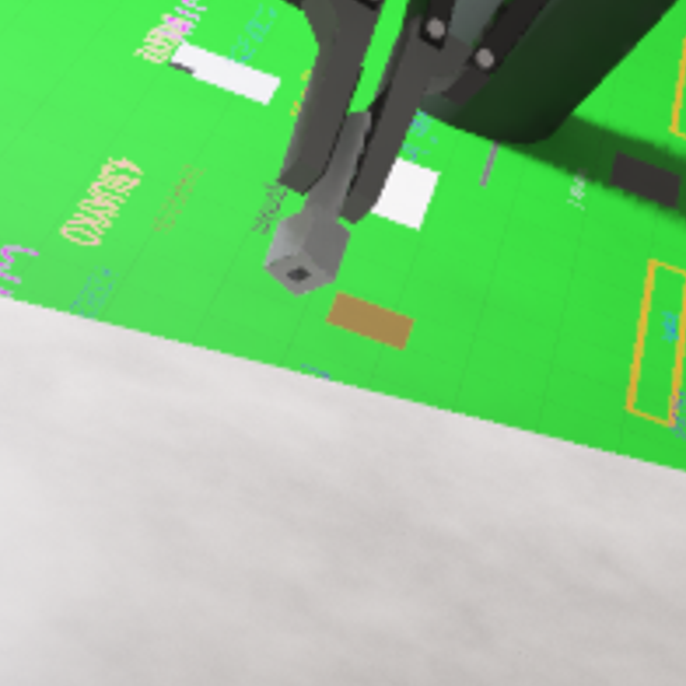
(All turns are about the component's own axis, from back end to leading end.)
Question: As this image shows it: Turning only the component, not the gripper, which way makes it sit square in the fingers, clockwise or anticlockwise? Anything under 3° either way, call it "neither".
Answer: anticlockwise
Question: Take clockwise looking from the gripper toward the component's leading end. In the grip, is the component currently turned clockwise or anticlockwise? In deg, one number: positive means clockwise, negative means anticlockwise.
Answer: -17.8
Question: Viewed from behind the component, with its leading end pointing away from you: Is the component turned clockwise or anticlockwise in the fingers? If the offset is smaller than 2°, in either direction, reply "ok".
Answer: anticlockwise
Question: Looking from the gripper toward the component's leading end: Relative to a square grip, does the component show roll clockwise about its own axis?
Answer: no
